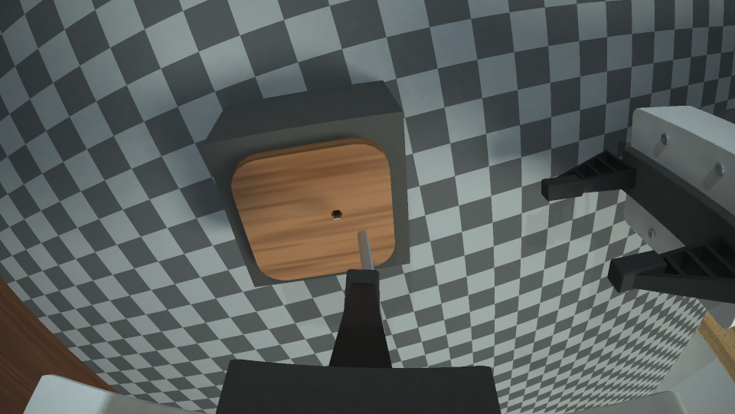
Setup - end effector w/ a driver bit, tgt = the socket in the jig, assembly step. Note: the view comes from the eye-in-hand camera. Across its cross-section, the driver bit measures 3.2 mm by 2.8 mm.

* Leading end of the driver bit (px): x=362, y=233
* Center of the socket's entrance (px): x=336, y=214
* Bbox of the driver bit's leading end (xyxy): [357, 229, 367, 237]
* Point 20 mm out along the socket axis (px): x=341, y=257
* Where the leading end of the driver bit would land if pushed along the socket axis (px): x=358, y=211
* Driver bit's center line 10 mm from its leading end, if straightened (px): x=366, y=256
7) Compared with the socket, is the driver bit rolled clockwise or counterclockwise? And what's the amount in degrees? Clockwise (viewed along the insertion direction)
Unclear from this view: somewhere between 16 degrees clockwise and 13 degrees counterclockwise. I'd look again from closer, or from another side.
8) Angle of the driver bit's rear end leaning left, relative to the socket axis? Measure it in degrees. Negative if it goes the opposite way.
+2
